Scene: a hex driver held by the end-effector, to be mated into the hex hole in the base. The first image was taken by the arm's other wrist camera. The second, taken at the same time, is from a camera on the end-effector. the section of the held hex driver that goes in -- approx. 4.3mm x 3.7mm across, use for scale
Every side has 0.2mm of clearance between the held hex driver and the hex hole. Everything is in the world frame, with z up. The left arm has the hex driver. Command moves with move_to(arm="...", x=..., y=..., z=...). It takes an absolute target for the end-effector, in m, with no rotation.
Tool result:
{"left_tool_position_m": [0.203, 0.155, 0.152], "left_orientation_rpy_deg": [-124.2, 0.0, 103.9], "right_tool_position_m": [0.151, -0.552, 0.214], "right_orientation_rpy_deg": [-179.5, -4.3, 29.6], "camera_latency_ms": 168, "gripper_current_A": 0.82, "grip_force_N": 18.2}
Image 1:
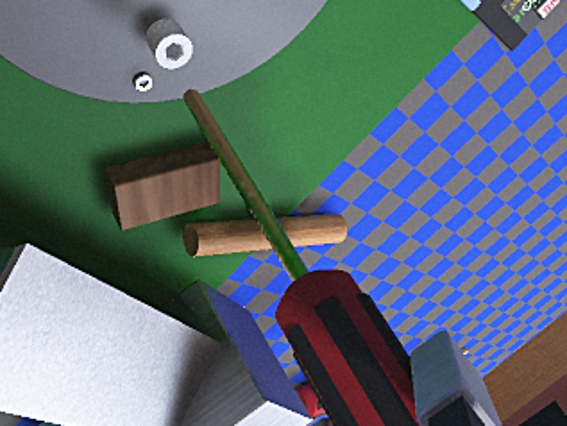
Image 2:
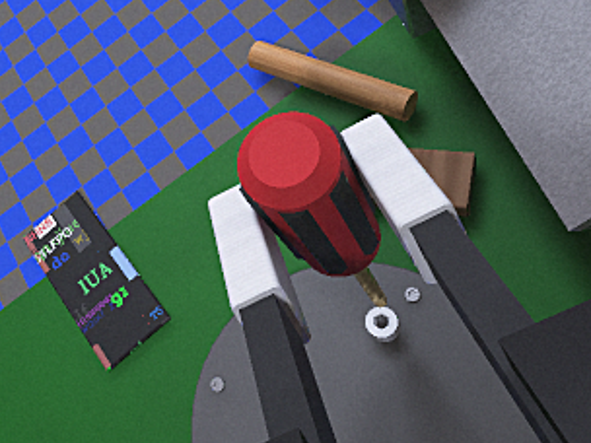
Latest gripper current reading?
0.82 A

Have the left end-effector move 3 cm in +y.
move_to(arm="left", x=0.203, y=0.185, z=0.152)
